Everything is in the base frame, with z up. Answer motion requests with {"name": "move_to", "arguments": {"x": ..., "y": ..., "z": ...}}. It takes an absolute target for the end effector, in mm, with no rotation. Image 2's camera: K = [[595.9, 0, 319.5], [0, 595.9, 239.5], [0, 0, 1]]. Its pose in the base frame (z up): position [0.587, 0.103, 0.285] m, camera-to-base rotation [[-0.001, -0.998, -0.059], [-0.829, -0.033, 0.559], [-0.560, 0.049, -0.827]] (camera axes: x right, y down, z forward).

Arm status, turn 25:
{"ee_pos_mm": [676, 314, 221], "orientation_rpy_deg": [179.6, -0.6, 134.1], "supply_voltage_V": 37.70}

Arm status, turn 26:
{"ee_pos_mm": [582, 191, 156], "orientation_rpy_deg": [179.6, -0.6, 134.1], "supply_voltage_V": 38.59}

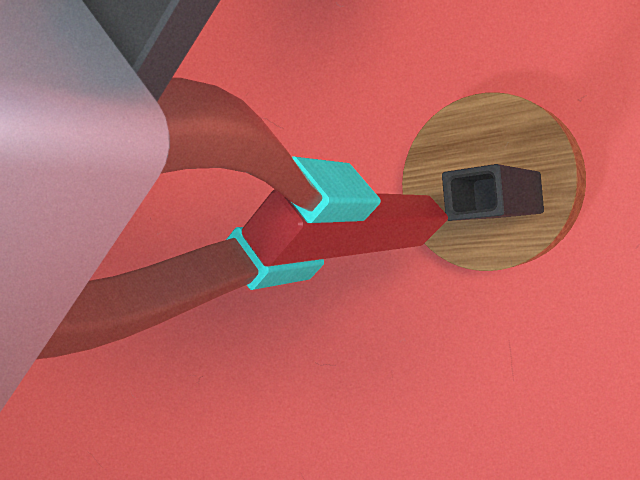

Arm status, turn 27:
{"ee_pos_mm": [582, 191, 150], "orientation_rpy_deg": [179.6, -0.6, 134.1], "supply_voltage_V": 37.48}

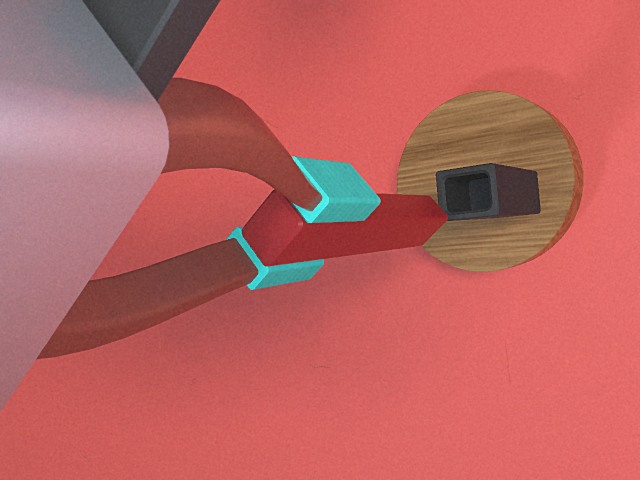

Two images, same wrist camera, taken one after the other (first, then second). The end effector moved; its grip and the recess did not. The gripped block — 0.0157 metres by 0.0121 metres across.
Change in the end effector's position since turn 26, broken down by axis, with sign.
[0, 0, -6]
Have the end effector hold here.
{"name": "move_to", "arguments": {"x": 582, "y": 191, "z": 150}}
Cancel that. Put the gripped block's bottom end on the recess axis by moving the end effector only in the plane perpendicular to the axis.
{"name": "move_to", "arguments": {"x": 592, "y": 179, "z": 150}}
